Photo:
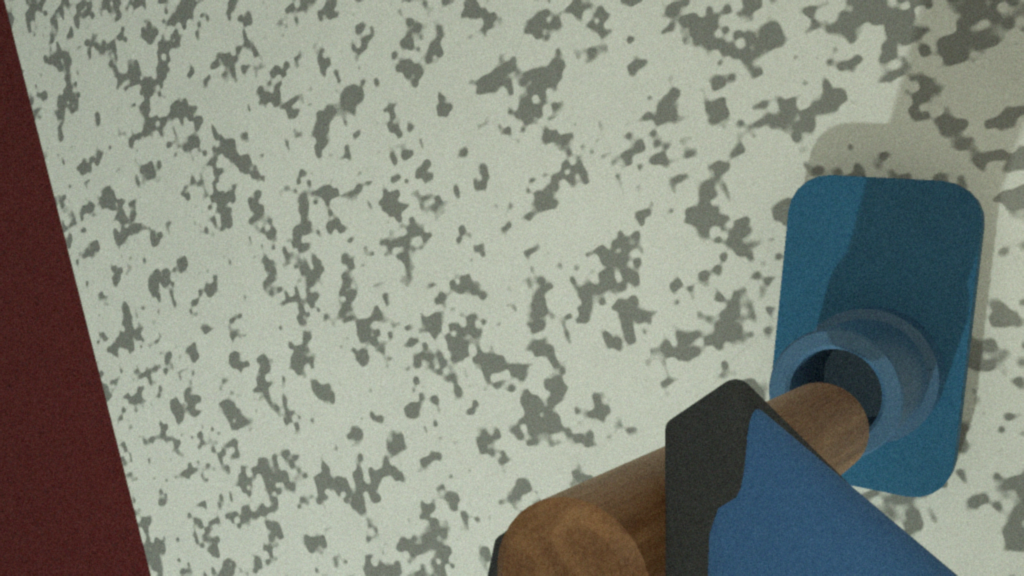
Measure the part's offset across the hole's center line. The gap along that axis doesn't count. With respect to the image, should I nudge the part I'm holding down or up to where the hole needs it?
up
